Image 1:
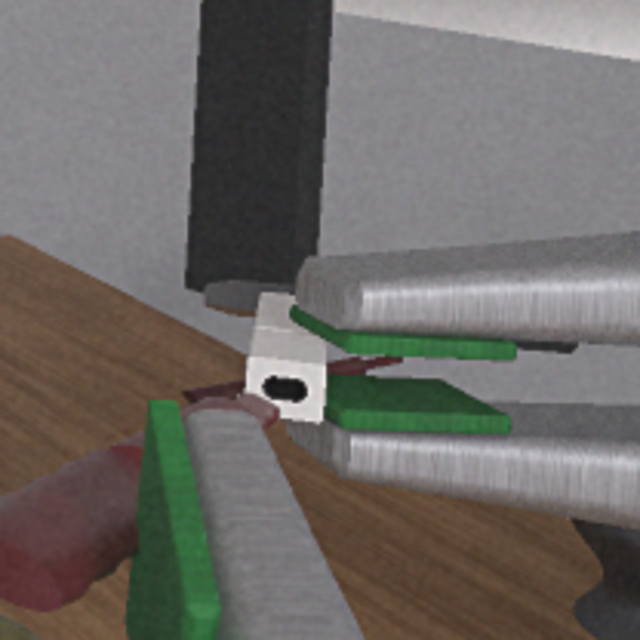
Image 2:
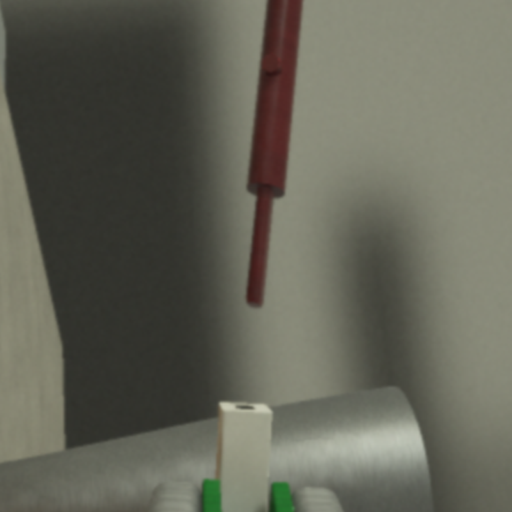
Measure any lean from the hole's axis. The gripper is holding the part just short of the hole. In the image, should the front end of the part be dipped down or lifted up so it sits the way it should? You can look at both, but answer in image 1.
up
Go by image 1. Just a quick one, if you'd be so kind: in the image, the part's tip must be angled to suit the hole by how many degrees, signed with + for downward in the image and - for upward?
-5°
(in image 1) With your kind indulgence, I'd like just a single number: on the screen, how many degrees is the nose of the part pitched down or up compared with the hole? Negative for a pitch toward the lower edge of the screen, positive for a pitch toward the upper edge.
-5°
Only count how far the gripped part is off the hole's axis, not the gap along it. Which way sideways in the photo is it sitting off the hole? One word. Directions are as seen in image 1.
left
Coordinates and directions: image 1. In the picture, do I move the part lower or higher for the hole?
Move it lower in the picture.
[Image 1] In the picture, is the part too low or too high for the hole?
It's too high in the picture.
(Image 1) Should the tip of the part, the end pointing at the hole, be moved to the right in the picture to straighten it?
No
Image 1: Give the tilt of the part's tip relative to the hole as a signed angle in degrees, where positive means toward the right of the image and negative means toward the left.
+10°
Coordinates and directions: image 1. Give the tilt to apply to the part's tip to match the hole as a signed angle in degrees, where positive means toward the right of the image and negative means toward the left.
-10°
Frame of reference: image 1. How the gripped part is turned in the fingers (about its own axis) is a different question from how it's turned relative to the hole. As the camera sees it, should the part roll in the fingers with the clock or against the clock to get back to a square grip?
against the clock
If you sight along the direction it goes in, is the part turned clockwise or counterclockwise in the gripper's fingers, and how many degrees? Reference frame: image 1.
Clockwise, 21 degrees
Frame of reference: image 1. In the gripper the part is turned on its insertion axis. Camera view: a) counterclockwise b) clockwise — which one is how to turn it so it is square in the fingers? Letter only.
a
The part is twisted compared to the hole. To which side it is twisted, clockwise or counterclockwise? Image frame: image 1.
Clockwise
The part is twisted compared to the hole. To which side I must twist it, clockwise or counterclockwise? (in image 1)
Counterclockwise
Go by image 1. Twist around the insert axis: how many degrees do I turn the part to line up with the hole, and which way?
17°, counterclockwise
